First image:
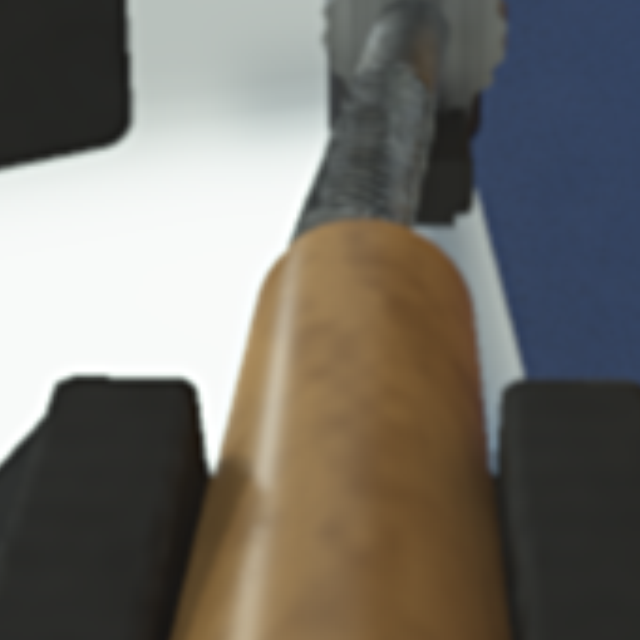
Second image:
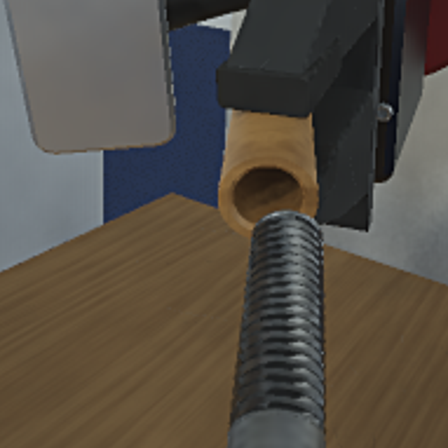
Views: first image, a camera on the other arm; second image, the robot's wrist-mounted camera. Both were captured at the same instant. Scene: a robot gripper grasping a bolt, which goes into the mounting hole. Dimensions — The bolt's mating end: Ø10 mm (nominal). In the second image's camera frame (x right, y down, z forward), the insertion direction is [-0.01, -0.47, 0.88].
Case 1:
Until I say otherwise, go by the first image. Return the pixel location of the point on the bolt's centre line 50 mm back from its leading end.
[412, 33]
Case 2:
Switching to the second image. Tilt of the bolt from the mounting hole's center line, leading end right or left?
Right
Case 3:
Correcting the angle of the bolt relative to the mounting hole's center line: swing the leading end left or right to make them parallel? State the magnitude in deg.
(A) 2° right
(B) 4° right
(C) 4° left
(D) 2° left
D
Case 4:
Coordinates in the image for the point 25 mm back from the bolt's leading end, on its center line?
[278, 397]
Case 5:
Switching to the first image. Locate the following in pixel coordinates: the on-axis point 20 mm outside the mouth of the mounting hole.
[372, 184]
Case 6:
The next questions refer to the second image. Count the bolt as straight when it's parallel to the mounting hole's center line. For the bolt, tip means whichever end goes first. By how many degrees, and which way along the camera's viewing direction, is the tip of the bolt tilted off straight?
7° toward the camera
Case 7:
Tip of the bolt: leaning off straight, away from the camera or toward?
Toward
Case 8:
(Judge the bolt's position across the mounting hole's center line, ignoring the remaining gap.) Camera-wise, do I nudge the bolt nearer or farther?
farther
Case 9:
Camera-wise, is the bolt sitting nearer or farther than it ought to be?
nearer
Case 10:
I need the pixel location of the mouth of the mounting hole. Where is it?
[268, 200]
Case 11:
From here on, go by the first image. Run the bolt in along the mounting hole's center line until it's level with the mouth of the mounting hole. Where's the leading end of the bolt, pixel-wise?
[332, 361]
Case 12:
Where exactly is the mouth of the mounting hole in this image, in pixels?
[363, 322]
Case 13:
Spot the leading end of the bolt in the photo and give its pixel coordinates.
[342, 262]
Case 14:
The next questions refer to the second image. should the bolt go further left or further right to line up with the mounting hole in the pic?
further left
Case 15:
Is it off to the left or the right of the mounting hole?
right
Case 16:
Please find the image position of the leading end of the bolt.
[287, 235]
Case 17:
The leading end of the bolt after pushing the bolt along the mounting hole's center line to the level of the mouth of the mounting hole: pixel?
[287, 188]
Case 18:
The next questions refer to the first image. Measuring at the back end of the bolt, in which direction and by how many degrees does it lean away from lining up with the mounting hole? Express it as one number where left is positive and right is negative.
-7°
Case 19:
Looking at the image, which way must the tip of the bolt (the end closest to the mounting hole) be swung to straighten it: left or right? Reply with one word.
right
